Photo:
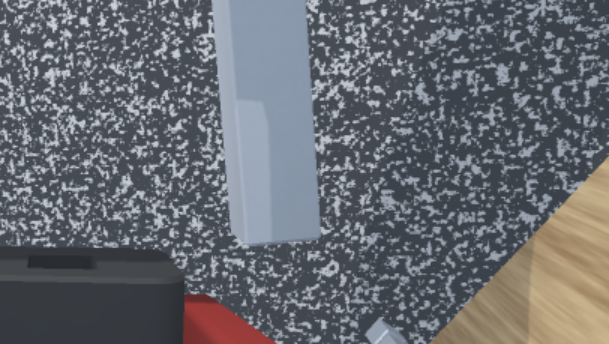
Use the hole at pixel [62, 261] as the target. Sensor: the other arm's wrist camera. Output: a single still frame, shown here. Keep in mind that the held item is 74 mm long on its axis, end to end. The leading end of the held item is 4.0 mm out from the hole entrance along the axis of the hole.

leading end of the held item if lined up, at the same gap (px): (62, 232)
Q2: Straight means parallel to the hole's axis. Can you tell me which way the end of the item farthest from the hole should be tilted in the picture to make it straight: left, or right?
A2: Right
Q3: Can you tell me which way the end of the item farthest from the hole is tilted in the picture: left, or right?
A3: Left
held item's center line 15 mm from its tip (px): (265, 119)
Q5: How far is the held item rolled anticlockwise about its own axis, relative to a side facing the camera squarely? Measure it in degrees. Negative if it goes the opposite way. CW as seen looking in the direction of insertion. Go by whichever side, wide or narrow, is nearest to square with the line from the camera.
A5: 14
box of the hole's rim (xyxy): [26, 254, 98, 269]
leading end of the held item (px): (274, 237)
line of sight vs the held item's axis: 78°
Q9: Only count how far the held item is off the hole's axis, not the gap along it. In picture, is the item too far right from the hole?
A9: Yes
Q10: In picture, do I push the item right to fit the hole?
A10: No
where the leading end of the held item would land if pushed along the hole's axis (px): (272, 268)
